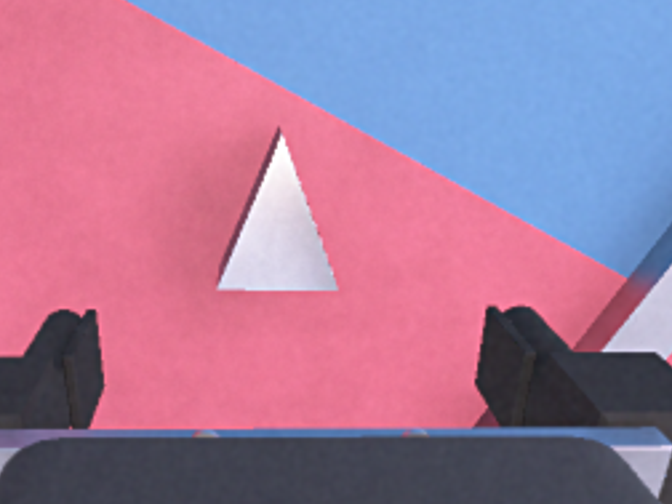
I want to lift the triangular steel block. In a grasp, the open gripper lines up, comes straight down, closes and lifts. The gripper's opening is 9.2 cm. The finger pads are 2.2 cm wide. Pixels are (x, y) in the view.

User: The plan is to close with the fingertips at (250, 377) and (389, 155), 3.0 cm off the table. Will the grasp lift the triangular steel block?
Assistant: No
